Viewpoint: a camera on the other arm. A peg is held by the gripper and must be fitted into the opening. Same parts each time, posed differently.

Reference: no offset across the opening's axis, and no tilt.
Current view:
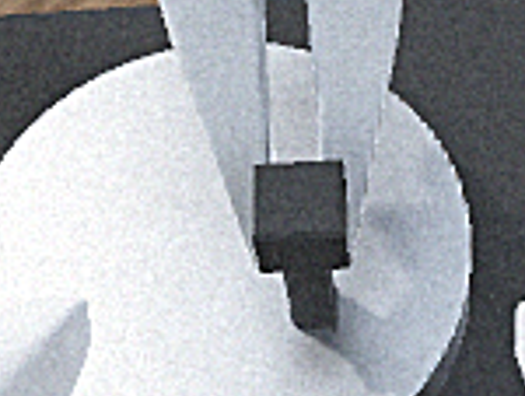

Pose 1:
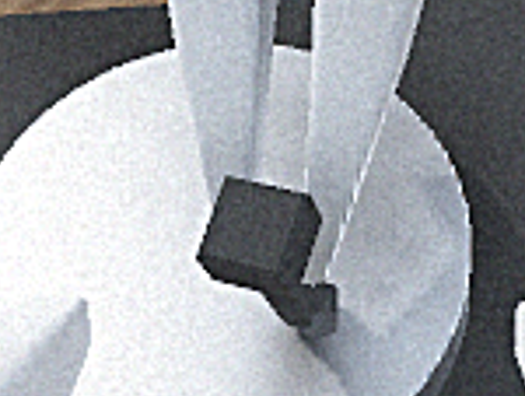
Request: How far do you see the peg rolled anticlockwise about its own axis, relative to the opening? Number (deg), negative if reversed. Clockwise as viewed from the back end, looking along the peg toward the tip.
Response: -20
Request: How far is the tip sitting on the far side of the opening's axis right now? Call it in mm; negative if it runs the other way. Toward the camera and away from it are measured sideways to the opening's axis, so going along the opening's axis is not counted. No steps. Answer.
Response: 0.0
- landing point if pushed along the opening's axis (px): [305, 312]
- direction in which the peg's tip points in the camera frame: [0.20, 0.40, 0.90]
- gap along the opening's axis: 4.9 mm

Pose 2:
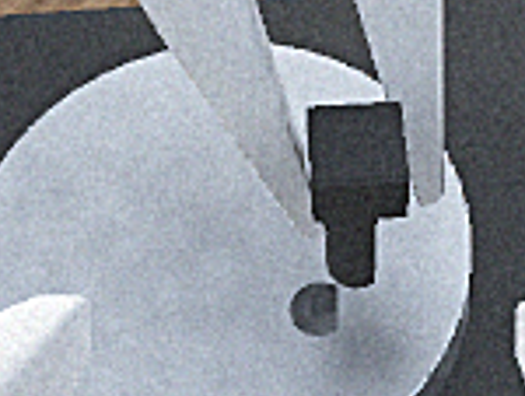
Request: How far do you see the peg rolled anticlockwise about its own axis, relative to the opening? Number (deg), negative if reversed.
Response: 3
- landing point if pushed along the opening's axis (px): [361, 305]
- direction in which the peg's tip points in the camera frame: [0.02, 0.53, 0.85]
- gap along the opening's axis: 18.1 mm

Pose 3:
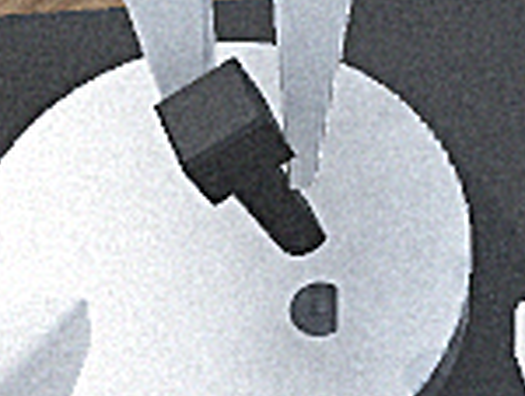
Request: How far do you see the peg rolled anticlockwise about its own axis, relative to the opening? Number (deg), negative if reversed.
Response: 23
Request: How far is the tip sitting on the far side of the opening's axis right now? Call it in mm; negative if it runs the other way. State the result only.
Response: 3.6
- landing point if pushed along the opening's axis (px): [315, 293]
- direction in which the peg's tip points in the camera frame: [0.36, 0.49, 0.80]
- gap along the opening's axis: 26.6 mm

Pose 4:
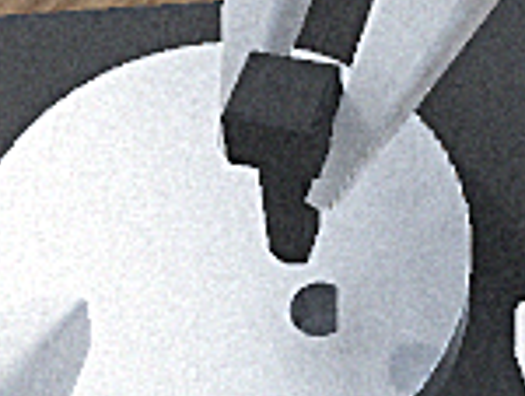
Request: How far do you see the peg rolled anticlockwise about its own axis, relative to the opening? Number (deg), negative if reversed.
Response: -16
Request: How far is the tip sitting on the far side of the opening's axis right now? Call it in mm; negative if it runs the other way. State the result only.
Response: 3.0
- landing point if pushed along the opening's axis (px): [309, 297]
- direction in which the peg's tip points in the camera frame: [0.05, 0.64, 0.76]
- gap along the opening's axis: 23.3 mm

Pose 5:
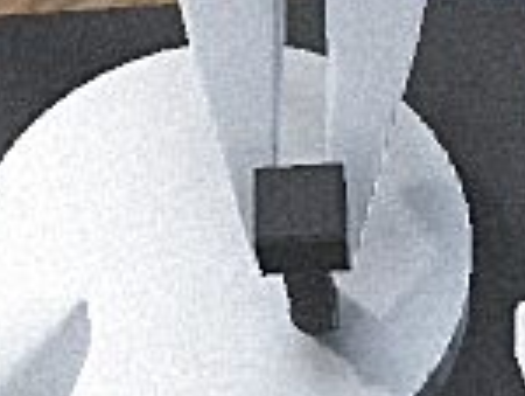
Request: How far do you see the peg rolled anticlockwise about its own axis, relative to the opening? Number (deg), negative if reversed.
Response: 0
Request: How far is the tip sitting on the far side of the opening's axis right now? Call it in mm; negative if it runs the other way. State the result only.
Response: -0.2
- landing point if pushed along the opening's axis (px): [319, 309]
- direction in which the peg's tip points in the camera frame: [0.08, 0.53, 0.84]
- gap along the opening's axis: 0.7 mm

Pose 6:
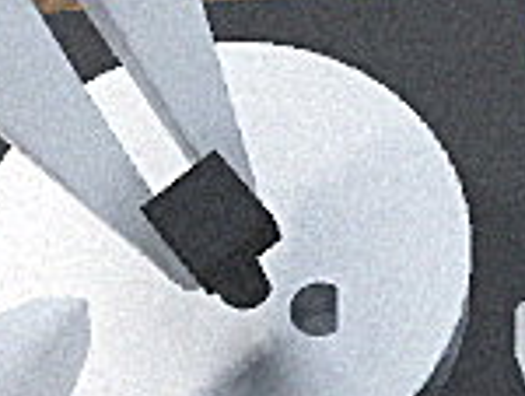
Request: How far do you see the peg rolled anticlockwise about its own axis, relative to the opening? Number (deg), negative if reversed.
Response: 38
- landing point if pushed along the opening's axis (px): [254, 314]
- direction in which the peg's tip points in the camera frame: [0.10, 0.35, 0.93]
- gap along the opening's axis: 14.6 mm

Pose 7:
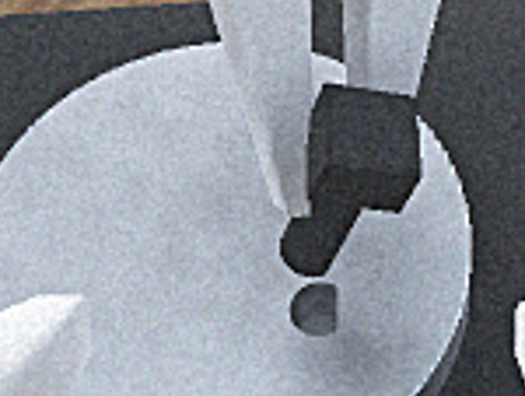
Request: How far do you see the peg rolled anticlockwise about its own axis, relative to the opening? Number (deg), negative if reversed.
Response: -1
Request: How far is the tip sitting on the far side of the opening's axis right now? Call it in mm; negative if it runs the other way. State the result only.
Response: -0.3
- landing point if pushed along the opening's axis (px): [319, 310]
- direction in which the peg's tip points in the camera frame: [-0.26, 0.52, 0.81]
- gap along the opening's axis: 24.9 mm
